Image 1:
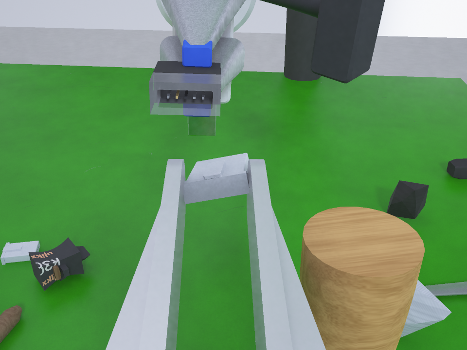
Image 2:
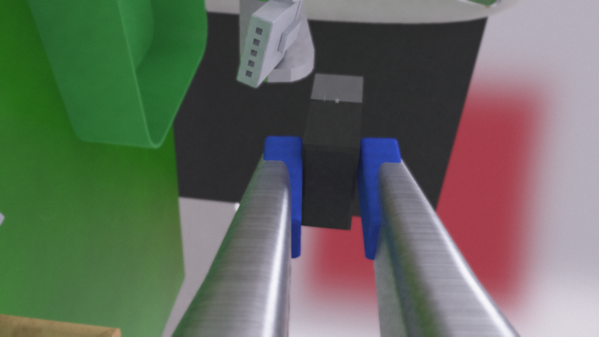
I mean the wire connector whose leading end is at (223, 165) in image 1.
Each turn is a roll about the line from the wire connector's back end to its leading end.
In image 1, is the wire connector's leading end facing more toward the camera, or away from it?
away
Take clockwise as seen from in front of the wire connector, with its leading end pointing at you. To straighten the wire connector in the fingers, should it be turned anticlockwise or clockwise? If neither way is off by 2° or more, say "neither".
anticlockwise
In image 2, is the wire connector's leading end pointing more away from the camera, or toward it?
toward
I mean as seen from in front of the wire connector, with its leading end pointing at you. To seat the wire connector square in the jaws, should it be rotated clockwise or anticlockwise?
anticlockwise
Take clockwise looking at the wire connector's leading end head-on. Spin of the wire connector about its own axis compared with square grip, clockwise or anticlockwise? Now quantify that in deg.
clockwise, 12°
